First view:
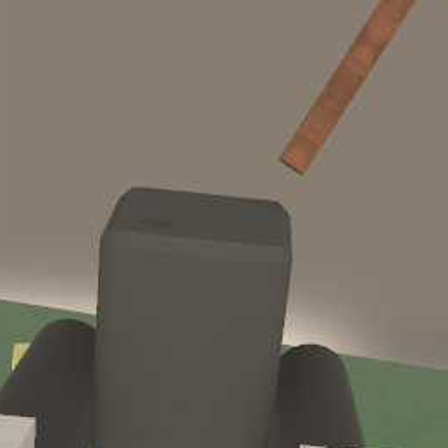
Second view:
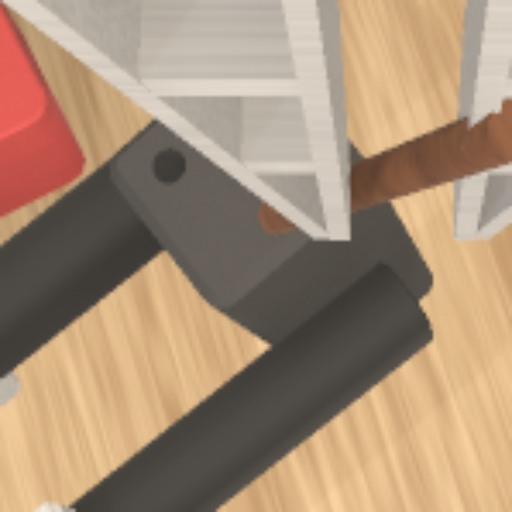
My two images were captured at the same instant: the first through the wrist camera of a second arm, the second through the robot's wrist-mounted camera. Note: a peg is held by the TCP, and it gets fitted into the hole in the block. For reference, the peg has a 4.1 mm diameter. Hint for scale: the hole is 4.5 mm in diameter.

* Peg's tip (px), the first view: (290, 166)
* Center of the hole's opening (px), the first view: (156, 222)
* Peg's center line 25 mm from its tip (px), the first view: (391, 10)
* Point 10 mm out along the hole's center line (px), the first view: (161, 148)
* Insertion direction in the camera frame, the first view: [-0.10, 0.90, 0.43]
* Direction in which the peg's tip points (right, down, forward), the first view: [-0.55, 0.83, 0.09]
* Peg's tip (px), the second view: (275, 216)
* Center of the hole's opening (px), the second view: (169, 166)
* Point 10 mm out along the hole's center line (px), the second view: (138, 137)
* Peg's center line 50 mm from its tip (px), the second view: (448, 153)
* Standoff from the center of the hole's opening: 7.9 mm
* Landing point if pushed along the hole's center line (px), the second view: (293, 235)
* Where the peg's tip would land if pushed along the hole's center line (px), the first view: (284, 222)
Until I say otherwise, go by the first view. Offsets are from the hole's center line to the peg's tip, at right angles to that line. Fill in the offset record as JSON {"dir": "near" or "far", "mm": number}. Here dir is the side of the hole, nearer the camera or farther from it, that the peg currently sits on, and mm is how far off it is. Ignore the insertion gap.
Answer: {"dir": "far", "mm": 6.6}
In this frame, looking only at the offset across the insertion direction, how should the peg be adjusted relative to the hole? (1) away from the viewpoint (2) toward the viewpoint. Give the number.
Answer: 2
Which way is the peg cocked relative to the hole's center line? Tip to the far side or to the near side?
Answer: Near side
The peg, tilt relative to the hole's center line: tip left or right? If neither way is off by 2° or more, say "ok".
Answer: Left
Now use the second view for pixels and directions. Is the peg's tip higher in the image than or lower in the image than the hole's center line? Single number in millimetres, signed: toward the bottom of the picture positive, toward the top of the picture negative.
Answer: 9.6
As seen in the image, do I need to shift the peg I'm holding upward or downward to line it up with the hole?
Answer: upward
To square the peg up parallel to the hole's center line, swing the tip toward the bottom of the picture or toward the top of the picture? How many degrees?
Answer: Down, 10°
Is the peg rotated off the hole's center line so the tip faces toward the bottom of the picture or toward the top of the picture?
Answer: Up
